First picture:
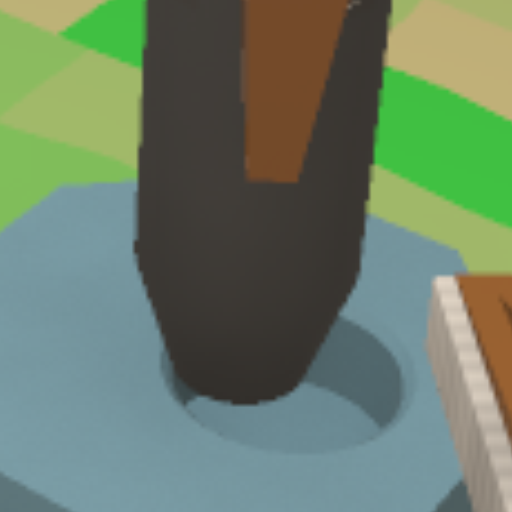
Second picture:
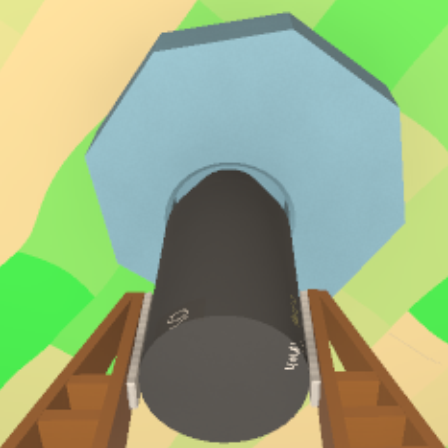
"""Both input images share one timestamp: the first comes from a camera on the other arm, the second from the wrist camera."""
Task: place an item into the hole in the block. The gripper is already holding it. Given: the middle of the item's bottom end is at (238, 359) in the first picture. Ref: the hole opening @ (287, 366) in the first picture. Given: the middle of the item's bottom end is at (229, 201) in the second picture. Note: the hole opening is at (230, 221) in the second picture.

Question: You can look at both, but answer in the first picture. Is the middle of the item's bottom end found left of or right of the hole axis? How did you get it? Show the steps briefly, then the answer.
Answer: Tip at (238, 359), hole at (287, 366)
Gap along the axis ≈ 1.2 mm
Pushed straight in, it lands at (237, 366)
Its miss has a component of 49.8 px left
Scale that way ≈ 7.22 px/mm
Offset = 49.8 / 7.22 = 6.9 mm
Final answer: Left
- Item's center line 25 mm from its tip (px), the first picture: (250, 214)
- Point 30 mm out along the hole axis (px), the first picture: (305, 192)
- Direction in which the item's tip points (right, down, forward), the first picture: [0.00, 0.84, 0.54]
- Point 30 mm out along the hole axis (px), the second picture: (228, 285)
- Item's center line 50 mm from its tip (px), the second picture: (226, 317)
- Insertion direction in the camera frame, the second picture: [0.00, -0.50, 0.86]
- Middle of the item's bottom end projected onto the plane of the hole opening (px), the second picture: (229, 199)
